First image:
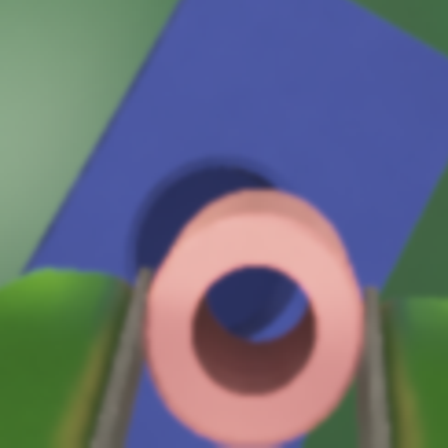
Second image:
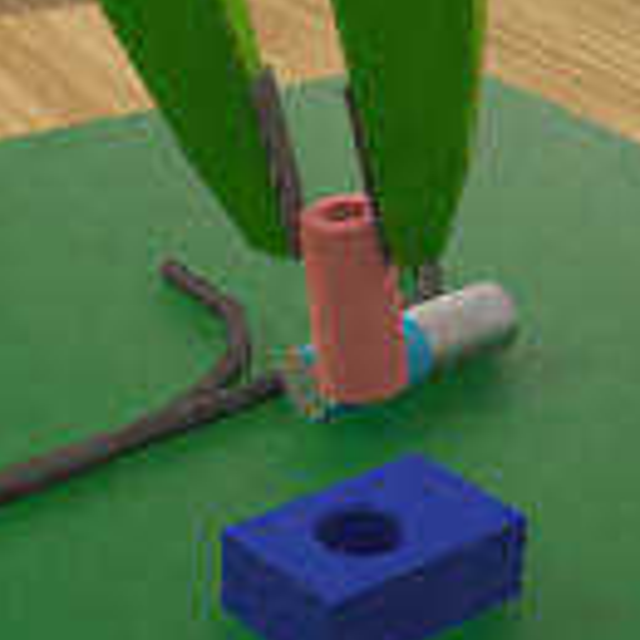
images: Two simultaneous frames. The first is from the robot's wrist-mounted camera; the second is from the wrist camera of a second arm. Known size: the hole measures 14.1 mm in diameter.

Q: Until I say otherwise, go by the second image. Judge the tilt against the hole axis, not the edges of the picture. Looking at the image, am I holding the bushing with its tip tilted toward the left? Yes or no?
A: No
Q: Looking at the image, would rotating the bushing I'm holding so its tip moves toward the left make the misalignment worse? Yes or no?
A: No
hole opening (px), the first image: (221, 254)
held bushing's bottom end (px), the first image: (258, 285)
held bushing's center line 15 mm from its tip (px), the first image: (256, 308)
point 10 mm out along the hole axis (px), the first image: (234, 260)
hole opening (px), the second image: (361, 529)
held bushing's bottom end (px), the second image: (364, 382)
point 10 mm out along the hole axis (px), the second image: (363, 472)
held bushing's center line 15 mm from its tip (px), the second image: (353, 288)
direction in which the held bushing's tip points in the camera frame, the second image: [0.12, 0.82, 0.56]
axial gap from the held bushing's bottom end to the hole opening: 2.6 cm
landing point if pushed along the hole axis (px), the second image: (359, 532)
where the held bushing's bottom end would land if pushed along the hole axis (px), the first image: (221, 266)
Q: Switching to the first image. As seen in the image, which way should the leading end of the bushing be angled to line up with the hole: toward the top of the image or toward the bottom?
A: bottom
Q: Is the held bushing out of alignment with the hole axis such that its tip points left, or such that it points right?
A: right
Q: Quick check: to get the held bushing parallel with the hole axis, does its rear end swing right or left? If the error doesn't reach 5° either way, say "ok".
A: right
